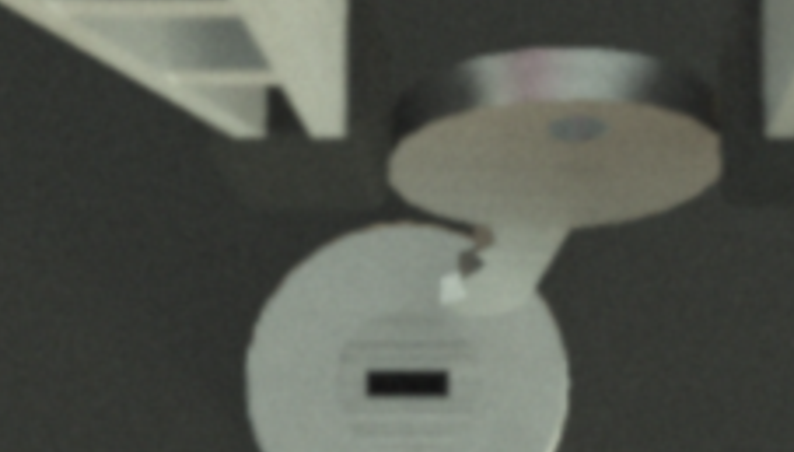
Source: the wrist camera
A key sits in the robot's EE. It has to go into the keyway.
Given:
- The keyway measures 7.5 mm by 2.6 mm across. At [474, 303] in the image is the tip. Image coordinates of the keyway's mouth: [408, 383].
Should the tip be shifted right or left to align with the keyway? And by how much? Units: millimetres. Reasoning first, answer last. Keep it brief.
Tip at [474, 303], keyway at [408, 383]
Gap along the axis ≈ 8.1 mm
Pushed straight in, it lands at [471, 311]
Its miss has a component of 62.9 px right
Scale that way ≈ 11.11 px/mm
Offset = 62.9 / 11.11 = 5.7 mm
Answer: Left, 5.7 mm
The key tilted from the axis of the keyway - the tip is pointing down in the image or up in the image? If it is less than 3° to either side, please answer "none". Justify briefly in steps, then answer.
Tip at [474, 303]
30 mm back along its center line: [543, 170]
If it were straight, that would be at [493, 262]
The difference has a component of 94.6 px up in the image
At about 14.57 px/mm, that's 94.6 / 14.57 = 6.5 mm
Its tail end leans asin(6.5 / 30) = 13° that way, so its tip points down in the image
Answer: Down
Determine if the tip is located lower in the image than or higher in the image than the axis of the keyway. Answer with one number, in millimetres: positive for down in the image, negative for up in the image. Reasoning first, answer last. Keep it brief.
Tip at [474, 303], keyway at [408, 383]
Gap along the axis ≈ 8.1 mm
Pushed straight in, it lands at [471, 311]
Its miss has a component of 72.6 px up in the image
Scale that way ≈ 11.13 px/mm
Offset = 72.6 / 11.13 = 6.5 mm
Answer: -6.5
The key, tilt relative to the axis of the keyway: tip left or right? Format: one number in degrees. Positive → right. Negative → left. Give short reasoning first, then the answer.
Tip at [474, 303]
30 mm back along its center line: [543, 170]
If it were straight, that would be at [493, 262]
The difference has a component of 50.9 px right
At about 14.46 px/mm, that's 50.9 / 14.46 = 3.5 mm
Its tail end leans asin(3.5 / 30) = 7° that way, so its tip points left
Answer: -7
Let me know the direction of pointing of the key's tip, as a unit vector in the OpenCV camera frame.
[-0.20, 0.19, 0.96]
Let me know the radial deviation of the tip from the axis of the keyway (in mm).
8.6 mm
